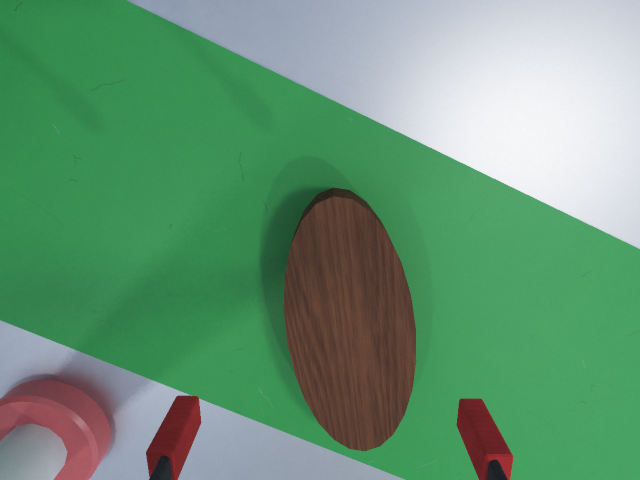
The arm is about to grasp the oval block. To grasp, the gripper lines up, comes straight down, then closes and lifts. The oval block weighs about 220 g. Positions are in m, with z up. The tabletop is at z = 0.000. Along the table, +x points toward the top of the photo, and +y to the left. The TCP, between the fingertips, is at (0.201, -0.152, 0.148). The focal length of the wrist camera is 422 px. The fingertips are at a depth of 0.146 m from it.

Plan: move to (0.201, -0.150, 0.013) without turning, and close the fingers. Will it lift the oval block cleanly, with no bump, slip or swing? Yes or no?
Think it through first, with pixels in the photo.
Open fingertips: (258, 272) and (393, 272)
Their height above the table: 0.013 m
Way in: a finger hits the oval block at (409, 292).
Answer: No
